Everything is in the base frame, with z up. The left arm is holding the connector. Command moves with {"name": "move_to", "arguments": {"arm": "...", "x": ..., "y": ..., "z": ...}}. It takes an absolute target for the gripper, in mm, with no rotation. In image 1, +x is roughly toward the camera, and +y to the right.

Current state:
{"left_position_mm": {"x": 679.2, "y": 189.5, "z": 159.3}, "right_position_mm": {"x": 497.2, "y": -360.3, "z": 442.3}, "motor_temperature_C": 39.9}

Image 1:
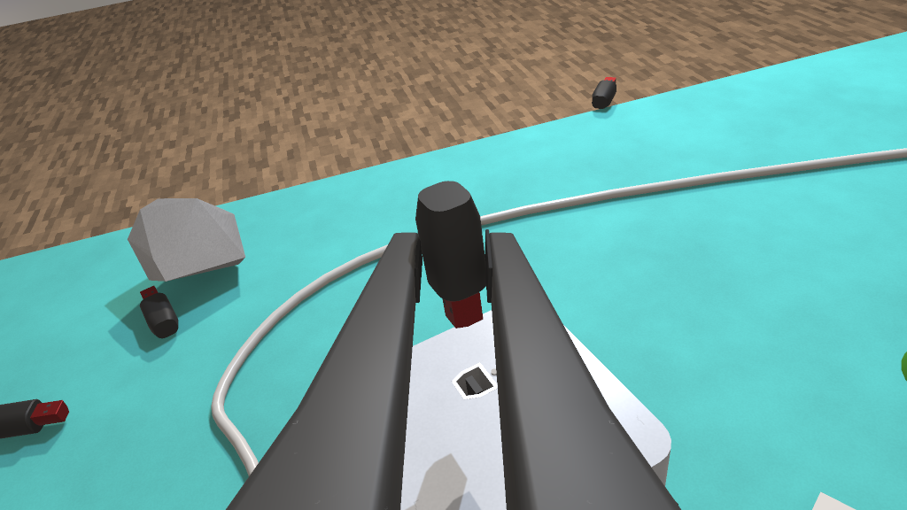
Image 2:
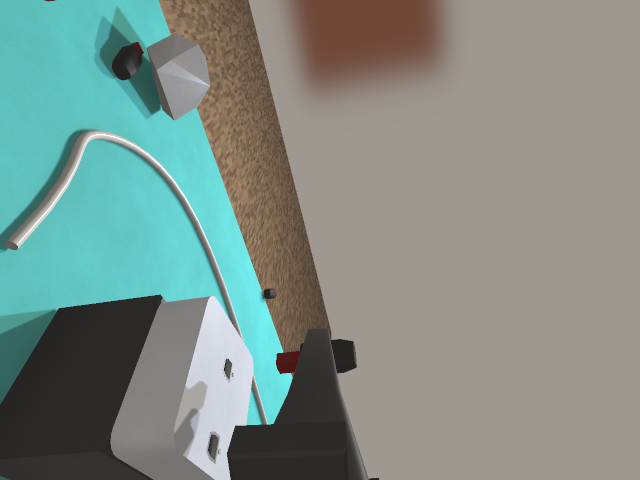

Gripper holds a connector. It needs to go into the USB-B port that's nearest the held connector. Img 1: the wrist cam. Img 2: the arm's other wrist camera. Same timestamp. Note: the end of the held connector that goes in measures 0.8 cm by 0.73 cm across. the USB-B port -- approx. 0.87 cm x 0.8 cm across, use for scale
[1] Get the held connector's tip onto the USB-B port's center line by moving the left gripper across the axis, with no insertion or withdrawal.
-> {"name": "move_to", "arguments": {"arm": "left", "x": 679.3, "y": 189.6, "z": 159.3}}
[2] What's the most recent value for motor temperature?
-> 39.9 C
